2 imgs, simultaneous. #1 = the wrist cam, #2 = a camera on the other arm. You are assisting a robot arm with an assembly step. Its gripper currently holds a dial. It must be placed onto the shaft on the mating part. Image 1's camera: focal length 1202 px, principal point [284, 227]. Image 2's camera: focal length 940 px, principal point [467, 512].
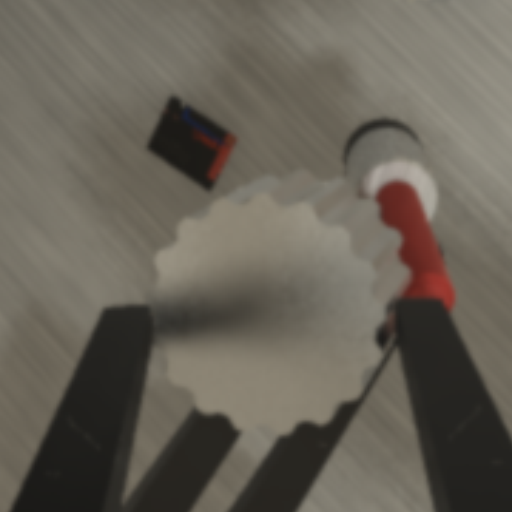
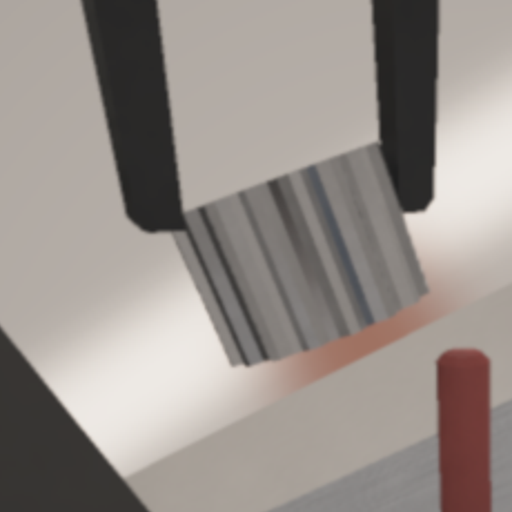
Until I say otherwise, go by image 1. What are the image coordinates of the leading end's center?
[302, 278]

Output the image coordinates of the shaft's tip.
[427, 302]

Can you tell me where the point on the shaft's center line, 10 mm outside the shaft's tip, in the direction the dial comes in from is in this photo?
[437, 331]

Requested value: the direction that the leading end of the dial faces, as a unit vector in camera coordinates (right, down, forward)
[0.25, -0.18, 0.95]

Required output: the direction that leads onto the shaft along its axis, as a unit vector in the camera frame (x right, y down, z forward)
[-0.01, -0.35, 0.94]

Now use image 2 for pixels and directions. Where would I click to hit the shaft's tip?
[462, 352]

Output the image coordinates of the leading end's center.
[330, 325]

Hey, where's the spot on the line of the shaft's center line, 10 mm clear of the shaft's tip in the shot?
[461, 284]

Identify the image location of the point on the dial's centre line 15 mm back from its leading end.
[289, 221]

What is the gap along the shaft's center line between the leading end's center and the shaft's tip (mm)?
5.3

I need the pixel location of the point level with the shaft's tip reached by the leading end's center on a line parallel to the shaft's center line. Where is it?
[332, 361]

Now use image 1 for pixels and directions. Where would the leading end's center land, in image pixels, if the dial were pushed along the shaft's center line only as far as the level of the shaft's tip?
[301, 264]

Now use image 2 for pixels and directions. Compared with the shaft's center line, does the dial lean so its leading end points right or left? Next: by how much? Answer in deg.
18 deg right

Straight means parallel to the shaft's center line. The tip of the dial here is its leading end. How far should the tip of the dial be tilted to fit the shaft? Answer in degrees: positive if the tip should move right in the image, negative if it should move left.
-18°

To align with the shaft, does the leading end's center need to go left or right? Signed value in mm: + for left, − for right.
-19.1

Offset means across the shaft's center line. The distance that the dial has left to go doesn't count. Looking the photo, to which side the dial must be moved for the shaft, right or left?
Right

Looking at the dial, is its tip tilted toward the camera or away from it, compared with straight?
toward

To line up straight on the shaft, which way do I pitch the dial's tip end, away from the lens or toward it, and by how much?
Away from the lens, 2°

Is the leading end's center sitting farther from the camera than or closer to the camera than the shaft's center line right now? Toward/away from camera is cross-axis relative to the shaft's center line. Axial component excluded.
closer

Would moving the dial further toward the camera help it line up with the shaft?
No

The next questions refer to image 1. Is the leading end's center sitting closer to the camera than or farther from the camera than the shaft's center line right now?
closer

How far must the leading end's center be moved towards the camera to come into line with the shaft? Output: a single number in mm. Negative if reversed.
-9.6
